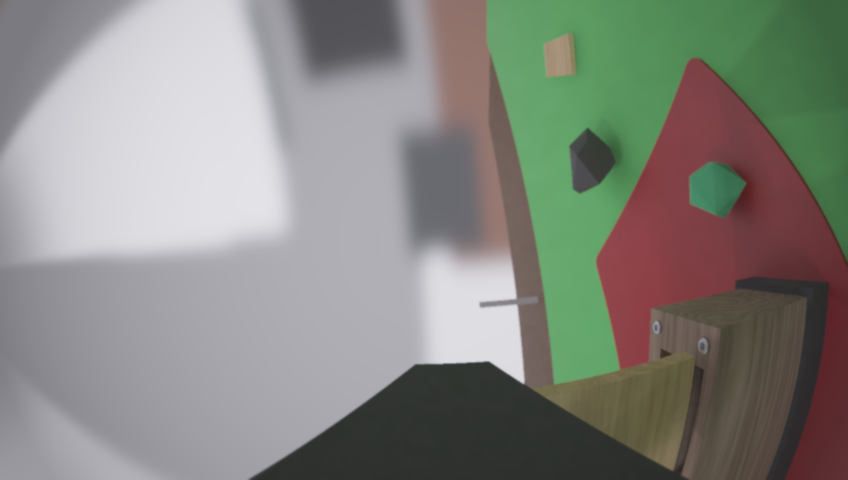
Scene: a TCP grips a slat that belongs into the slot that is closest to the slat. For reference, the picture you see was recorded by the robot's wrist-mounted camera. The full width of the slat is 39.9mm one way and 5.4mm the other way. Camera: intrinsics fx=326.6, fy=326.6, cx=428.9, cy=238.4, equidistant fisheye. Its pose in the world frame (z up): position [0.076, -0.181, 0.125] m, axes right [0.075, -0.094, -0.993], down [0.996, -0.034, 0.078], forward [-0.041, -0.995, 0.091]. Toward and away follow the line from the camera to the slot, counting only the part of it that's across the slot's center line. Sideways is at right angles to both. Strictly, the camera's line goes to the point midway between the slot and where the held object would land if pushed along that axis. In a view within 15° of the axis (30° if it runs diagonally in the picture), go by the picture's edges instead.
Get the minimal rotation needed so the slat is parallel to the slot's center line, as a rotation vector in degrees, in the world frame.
[1, -2, 0]

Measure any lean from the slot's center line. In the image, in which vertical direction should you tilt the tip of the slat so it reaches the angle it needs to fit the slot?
Down

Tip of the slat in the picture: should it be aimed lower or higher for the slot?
lower

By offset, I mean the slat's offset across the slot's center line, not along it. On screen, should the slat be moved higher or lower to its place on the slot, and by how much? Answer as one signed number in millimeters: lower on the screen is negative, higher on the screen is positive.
-4 mm

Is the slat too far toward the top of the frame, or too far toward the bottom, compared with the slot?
Too far toward the top

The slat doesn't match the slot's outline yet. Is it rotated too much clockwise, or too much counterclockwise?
It's rotated too much clockwise.

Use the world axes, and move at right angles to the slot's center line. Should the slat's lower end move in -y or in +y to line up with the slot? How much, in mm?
1 mm +y

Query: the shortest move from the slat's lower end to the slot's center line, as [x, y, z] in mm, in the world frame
[4.7, 1.3, 0.0]

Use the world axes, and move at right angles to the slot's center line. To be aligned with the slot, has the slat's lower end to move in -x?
no

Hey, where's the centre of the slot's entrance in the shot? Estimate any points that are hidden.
(686, 429)

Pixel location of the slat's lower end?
(681, 416)

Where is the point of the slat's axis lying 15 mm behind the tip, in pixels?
(639, 431)

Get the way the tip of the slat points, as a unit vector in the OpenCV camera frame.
[0.99, -0.11, -0.07]

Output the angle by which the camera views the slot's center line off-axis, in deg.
55

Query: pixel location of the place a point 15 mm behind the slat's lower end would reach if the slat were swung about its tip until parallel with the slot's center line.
(638, 429)

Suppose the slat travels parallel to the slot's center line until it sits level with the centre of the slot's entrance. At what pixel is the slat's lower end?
(687, 414)
